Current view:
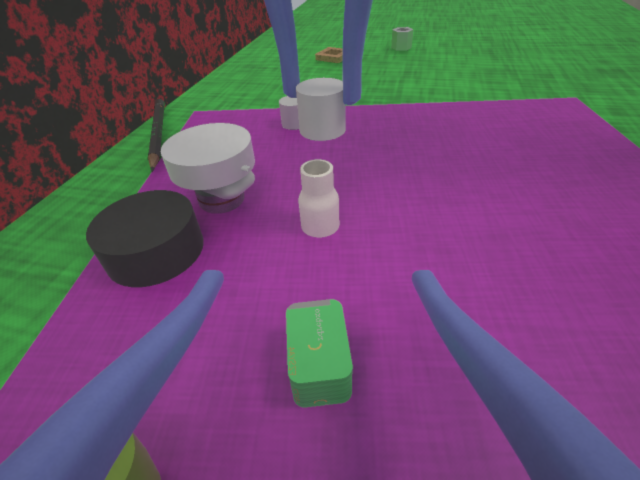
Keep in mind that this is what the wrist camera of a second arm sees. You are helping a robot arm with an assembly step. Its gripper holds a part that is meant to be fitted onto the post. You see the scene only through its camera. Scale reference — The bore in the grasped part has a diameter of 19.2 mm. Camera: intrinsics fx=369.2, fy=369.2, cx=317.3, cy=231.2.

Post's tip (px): (316, 167)
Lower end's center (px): (322, 130)
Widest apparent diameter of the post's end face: 33 px
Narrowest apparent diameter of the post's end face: 17 px
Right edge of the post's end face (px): (333, 166)
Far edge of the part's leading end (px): (322, 120)
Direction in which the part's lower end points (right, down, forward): [0.05, 0.75, 0.66]
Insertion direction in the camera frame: [0.05, 0.75, 0.66]
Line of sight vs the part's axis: 64°
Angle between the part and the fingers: 0°
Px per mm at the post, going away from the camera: 1.0
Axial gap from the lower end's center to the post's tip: 21.1 mm
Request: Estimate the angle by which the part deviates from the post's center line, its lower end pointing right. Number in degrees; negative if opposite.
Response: 0
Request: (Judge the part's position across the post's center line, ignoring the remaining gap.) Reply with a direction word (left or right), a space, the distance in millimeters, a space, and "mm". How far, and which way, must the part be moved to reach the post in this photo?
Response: left 4.2 mm
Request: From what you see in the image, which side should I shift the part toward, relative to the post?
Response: The left
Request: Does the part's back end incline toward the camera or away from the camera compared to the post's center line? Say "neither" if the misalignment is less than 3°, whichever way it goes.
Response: neither
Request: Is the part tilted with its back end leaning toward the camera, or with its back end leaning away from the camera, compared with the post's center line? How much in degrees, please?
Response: 0°
